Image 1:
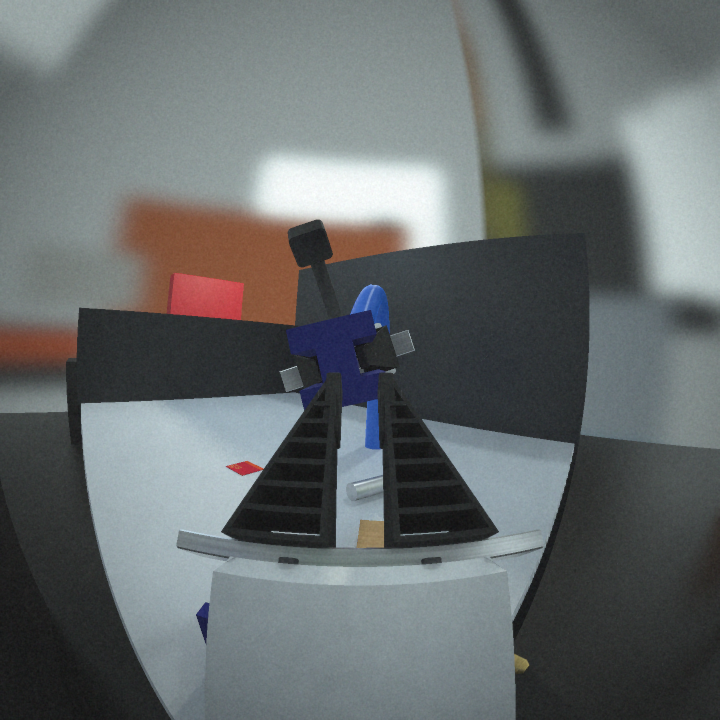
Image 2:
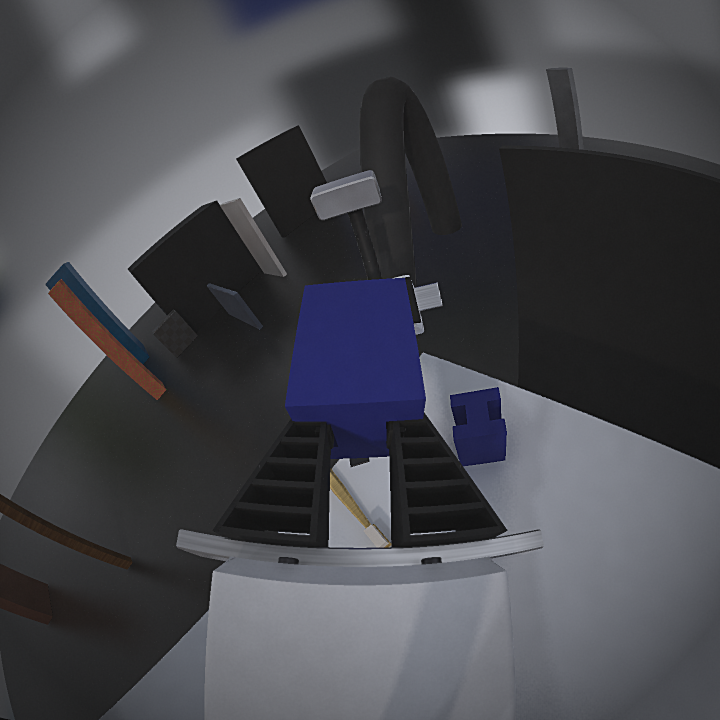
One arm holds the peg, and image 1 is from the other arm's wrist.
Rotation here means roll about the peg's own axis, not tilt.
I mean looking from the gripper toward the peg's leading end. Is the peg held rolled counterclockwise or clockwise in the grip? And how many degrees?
counterclockwise, 5°
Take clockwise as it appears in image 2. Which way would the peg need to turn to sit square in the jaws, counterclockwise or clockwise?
clockwise
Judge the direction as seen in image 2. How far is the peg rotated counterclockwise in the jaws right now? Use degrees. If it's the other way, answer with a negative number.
5
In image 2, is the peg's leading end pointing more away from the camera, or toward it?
away
